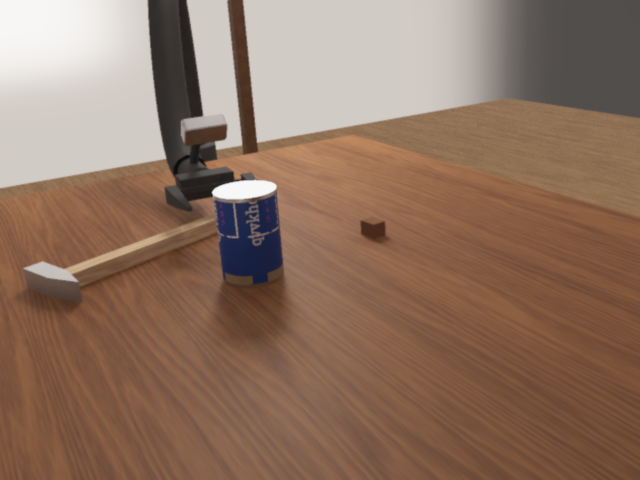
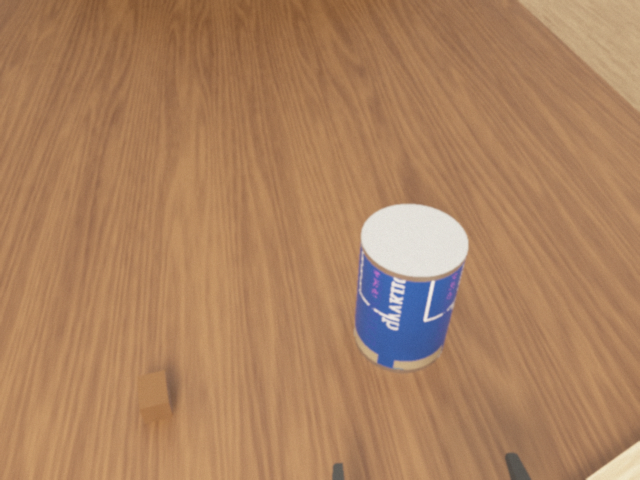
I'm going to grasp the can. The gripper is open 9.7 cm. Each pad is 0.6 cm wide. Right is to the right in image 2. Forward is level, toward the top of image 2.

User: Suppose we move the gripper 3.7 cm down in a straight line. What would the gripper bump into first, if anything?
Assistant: The hammer
